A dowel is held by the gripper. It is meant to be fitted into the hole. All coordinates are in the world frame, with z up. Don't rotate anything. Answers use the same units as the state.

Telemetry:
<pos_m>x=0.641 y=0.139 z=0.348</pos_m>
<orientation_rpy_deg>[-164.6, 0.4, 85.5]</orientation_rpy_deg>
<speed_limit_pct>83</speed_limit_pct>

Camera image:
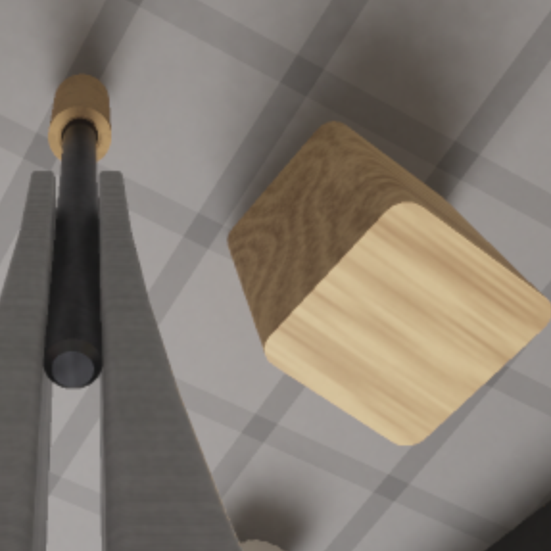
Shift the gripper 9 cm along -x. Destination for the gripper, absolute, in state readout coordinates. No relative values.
x=0.551 y=0.139 z=0.348
